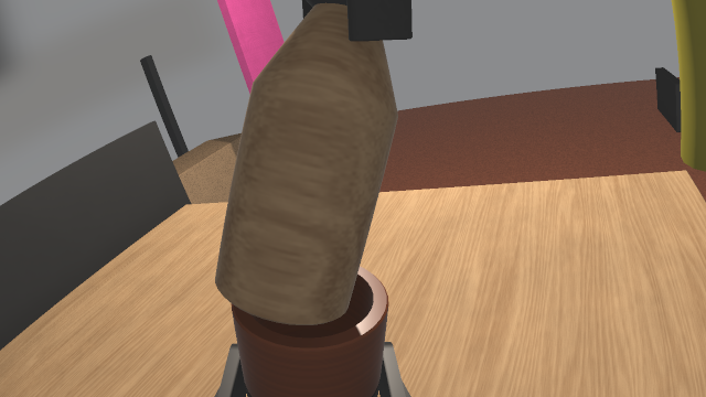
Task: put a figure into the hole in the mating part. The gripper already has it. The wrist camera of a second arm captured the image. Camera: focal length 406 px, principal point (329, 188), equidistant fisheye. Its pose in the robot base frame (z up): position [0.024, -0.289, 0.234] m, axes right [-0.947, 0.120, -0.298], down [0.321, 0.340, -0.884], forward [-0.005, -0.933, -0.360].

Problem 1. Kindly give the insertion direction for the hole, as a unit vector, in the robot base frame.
[0.30, -0.03, -0.95]
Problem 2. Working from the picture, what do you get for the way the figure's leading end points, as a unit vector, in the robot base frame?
[0.52, 0.15, -0.84]
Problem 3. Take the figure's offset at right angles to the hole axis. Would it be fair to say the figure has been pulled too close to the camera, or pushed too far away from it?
pulled
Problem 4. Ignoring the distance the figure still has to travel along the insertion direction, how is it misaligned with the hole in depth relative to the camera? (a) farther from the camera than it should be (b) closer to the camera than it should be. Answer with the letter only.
b
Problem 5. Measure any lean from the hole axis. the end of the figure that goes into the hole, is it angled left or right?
left
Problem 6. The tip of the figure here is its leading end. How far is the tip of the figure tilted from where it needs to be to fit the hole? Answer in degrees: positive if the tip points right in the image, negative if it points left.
-14°
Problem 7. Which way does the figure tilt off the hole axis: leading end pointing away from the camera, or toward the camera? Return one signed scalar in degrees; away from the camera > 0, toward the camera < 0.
-11
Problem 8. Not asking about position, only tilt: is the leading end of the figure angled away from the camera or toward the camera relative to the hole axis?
Toward
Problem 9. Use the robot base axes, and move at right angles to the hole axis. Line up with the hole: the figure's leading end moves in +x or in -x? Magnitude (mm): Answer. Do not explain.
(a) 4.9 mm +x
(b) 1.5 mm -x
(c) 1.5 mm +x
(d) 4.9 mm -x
d
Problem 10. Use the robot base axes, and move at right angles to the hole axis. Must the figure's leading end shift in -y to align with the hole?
Yes
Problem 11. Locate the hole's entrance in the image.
(309, 295)
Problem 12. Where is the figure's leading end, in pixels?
(281, 291)
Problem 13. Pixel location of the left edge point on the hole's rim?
(246, 297)
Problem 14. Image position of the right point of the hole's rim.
(372, 291)
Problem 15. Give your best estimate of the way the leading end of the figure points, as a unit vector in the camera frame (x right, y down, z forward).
[-0.23, 0.96, 0.16]
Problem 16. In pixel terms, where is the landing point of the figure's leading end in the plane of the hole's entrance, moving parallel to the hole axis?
(283, 308)
